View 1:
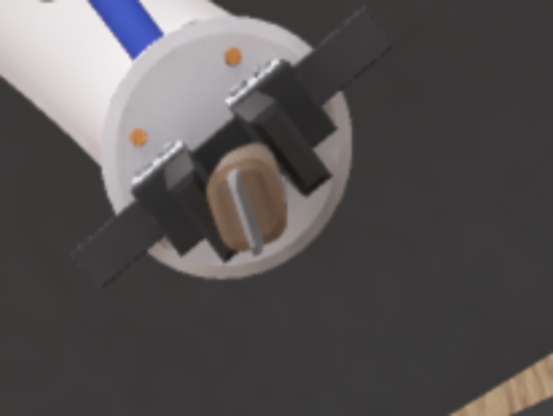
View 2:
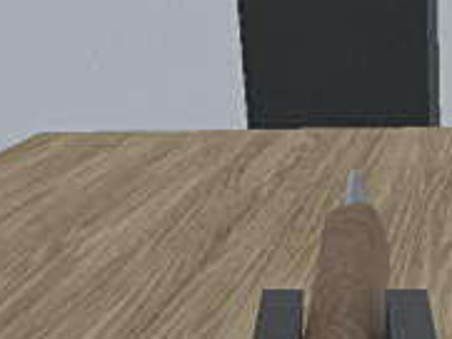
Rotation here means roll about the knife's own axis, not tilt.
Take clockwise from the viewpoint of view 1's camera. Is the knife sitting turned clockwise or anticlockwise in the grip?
clockwise

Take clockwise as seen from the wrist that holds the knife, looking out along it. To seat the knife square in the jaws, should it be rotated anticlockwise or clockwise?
clockwise

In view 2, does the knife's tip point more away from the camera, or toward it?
away
